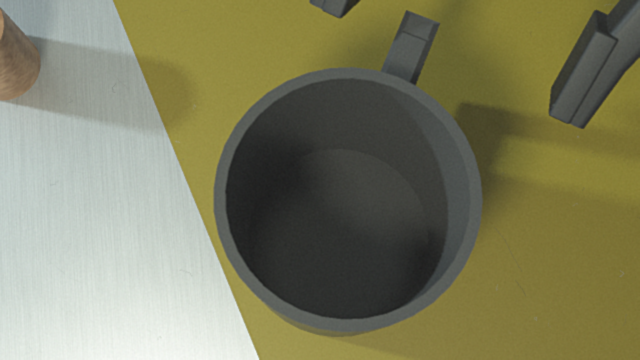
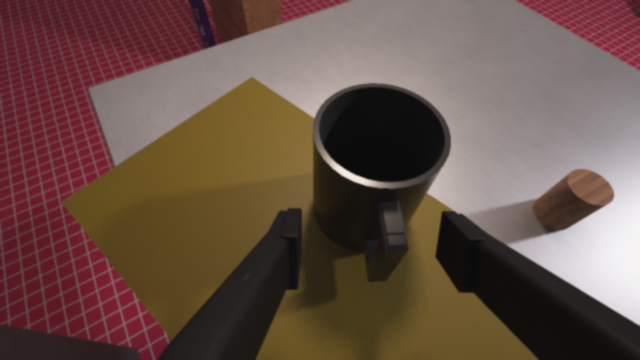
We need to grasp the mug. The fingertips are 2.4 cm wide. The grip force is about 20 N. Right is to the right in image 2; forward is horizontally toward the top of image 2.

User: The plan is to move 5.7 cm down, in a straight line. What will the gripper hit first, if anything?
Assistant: Nothing

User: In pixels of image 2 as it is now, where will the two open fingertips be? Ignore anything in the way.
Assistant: (304, 266) and (409, 267)

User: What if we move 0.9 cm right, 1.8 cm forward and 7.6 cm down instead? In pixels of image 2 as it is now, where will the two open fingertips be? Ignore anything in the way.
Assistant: (318, 249) and (411, 251)

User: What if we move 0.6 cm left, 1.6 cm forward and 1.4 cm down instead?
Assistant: (293, 215) and (414, 218)

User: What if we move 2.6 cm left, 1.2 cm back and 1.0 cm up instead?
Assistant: (245, 247) and (395, 249)

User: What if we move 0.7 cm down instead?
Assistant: (302, 237) and (433, 239)
